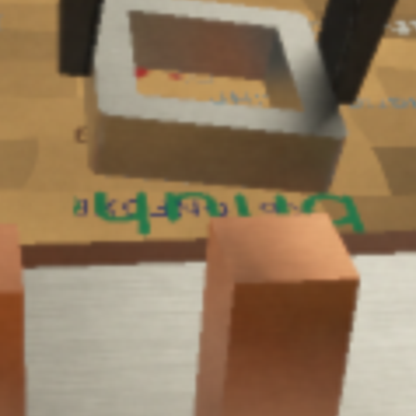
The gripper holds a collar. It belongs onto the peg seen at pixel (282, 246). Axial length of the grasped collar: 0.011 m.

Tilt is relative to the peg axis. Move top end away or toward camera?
away

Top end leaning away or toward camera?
toward

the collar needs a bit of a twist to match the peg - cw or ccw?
ccw

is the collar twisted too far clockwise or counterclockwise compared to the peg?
clockwise

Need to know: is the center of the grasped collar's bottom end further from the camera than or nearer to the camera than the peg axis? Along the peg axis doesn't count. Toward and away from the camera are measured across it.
further

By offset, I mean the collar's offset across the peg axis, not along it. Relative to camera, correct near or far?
Near

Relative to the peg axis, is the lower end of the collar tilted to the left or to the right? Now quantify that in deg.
left, 8 deg

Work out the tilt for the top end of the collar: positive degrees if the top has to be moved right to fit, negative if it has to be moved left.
-8°

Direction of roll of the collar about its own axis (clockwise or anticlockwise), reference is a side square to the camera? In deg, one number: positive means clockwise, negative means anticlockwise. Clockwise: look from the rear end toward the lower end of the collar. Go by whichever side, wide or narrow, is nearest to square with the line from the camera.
-13

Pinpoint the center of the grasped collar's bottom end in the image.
(198, 115)

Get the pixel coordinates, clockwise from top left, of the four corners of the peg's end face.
(209, 217), (326, 213), (360, 277), (233, 283)

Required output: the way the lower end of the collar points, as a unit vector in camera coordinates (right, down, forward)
[-0.18, 0.79, 0.59]

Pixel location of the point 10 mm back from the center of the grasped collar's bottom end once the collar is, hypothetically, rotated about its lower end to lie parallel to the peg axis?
(203, 56)

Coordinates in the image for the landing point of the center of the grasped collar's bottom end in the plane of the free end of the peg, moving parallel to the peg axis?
(193, 193)

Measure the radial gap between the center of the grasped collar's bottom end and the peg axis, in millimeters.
20 mm
